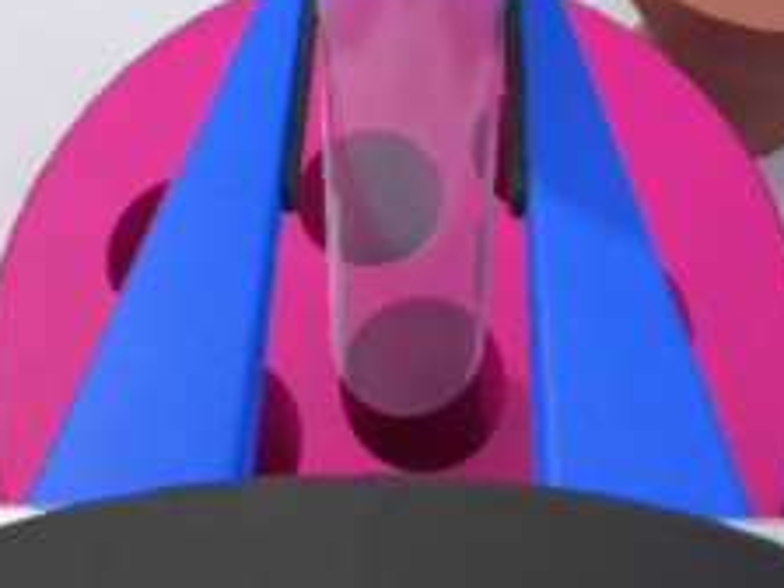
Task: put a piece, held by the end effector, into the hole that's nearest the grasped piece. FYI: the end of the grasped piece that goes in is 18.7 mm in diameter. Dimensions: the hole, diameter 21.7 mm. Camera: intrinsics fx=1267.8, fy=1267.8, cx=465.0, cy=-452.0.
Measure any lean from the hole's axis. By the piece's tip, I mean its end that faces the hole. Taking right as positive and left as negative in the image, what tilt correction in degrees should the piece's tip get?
-2°
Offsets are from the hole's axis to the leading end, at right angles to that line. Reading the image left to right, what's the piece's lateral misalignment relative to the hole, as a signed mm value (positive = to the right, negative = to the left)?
-2.3 mm
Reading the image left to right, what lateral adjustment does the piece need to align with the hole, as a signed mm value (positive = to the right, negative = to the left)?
+2.3 mm
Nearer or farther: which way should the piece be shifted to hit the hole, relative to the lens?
Farther
